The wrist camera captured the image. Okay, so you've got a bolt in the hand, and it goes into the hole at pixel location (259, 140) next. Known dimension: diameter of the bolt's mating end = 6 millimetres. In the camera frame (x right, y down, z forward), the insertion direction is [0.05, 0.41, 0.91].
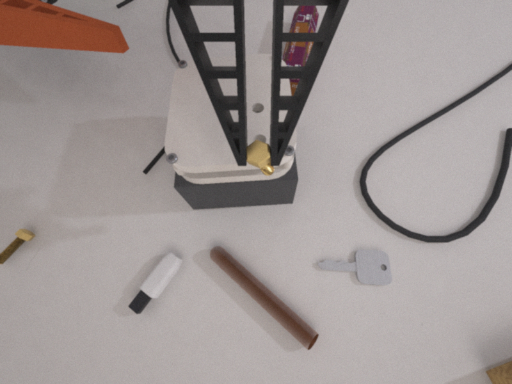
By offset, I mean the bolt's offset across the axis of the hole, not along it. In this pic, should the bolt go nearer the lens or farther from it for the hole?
Farther
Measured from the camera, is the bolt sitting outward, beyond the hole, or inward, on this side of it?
Inward
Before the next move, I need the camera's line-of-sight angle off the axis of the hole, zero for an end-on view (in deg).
35.2°
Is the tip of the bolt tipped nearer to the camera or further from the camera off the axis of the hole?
further
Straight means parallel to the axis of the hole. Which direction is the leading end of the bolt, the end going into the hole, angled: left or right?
right
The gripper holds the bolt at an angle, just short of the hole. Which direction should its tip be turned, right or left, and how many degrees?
Left, 9.7 degrees
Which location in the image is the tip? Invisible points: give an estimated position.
(268, 170)
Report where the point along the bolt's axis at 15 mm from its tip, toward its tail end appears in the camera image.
(262, 160)
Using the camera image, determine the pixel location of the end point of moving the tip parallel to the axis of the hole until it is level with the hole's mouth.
(268, 176)
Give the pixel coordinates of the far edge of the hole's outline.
(259, 134)
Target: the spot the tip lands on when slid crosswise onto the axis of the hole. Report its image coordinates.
(259, 132)
